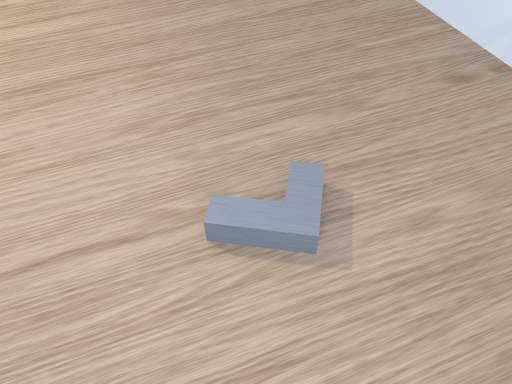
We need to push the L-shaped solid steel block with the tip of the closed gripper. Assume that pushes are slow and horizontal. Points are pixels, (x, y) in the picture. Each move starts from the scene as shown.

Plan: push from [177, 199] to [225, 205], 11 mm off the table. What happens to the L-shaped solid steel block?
It slides along with almost no turn.

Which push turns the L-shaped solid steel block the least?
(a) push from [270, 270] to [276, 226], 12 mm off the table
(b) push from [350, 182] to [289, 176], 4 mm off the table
(a)

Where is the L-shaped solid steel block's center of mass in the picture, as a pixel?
[278, 212]

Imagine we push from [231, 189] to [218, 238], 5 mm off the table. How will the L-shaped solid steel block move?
It slides, and turns counterclockwise by about 35° (seen from above).

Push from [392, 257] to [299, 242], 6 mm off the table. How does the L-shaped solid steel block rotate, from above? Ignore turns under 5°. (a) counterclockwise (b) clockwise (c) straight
b

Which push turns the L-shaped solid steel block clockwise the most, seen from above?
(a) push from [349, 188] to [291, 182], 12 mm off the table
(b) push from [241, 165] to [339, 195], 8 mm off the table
(b)

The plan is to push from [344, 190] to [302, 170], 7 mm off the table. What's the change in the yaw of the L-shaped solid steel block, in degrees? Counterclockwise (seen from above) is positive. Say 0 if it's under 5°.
27

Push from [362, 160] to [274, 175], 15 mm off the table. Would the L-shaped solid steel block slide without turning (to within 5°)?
No
